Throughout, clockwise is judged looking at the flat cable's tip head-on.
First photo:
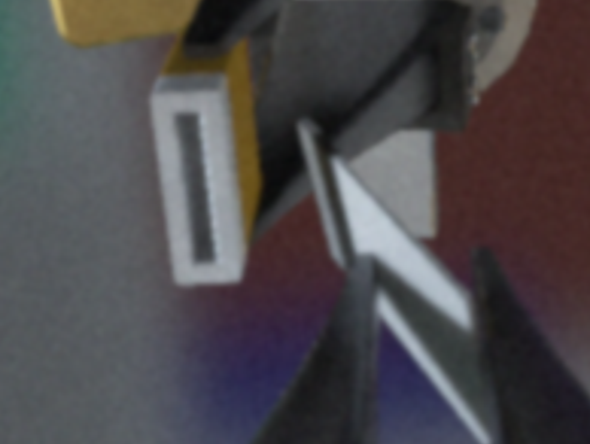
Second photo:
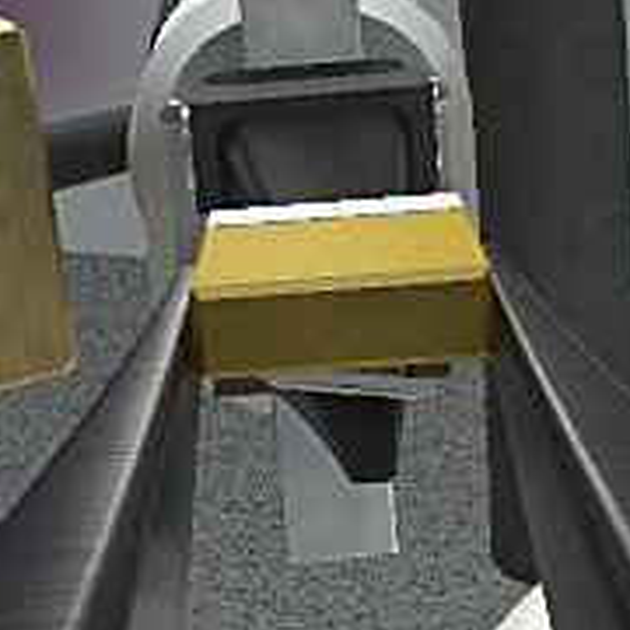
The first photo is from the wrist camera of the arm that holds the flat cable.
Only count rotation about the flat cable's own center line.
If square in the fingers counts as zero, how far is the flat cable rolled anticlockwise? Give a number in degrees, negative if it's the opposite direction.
-9
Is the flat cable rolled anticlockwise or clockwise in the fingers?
Clockwise
